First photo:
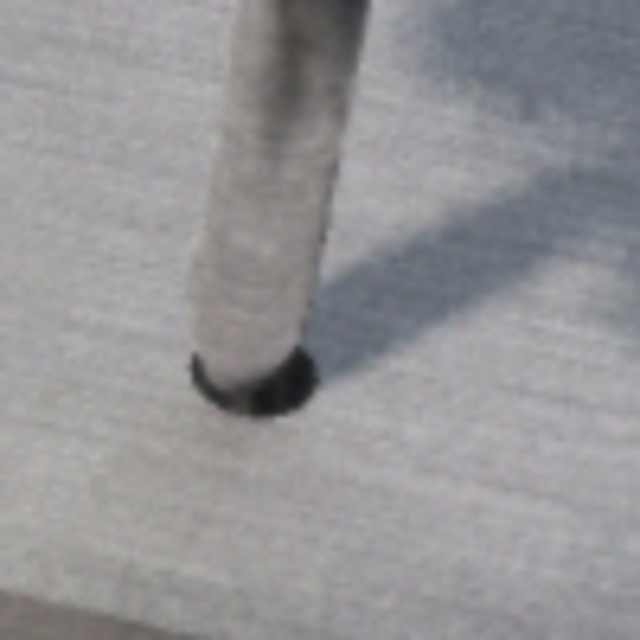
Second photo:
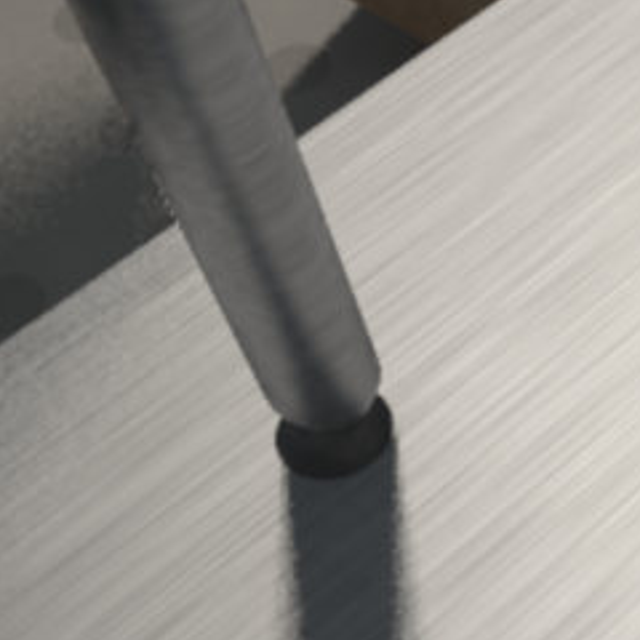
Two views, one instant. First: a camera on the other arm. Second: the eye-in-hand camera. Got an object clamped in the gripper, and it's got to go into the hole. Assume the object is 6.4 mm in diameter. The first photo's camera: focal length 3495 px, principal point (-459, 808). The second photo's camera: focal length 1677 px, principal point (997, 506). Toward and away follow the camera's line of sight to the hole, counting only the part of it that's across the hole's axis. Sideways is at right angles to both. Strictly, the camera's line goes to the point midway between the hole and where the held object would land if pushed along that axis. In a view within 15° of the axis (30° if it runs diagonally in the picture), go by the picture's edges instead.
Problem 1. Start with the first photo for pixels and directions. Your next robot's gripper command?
Swing the object's top 5° towards the camera, pivoting on its tip. Shift the object 0.9 mm right and 0.6 mm away from the camera. Then push it straight in.

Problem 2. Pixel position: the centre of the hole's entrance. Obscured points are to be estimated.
(254, 373)

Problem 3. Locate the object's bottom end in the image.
(236, 374)

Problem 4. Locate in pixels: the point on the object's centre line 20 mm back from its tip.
(294, 51)

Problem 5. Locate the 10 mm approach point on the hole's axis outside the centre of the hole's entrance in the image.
(283, 229)

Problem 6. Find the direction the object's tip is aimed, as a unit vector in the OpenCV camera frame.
[0.00, 0.69, 0.72]

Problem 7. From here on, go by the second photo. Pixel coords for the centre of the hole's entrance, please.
(334, 430)

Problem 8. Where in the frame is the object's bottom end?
(337, 412)

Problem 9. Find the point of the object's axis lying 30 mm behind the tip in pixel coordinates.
(179, 50)

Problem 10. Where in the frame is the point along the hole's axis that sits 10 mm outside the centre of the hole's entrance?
(278, 329)

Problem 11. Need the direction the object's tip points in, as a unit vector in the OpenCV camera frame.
[-0.12, 0.46, 0.88]

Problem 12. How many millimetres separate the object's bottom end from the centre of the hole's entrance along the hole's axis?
0.3 mm

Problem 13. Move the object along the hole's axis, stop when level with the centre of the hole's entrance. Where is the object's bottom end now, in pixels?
(339, 415)

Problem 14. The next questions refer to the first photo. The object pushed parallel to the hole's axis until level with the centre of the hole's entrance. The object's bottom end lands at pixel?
(235, 378)

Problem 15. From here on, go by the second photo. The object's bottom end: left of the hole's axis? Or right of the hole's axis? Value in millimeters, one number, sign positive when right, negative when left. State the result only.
0.6

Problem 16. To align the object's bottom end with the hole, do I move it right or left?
left

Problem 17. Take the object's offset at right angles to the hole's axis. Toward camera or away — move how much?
0.9 mm toward the camera.

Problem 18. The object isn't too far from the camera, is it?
Yes, it is.
